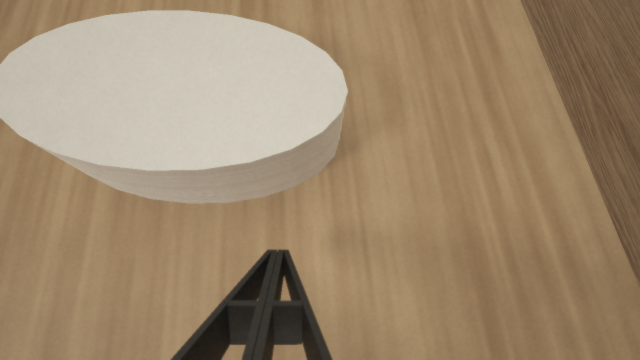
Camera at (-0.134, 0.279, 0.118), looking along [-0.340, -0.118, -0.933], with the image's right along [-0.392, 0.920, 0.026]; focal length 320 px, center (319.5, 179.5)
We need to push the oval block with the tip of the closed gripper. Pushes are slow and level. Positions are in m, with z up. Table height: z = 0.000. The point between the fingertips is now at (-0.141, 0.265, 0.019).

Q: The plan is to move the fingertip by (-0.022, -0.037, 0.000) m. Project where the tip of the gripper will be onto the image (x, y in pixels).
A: (208, 155)

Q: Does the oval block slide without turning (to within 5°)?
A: Yes

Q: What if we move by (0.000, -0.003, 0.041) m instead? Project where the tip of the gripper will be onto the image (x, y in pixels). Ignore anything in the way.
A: (244, 228)

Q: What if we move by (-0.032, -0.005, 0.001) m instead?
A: (305, 164)

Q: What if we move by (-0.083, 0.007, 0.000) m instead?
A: (387, 68)
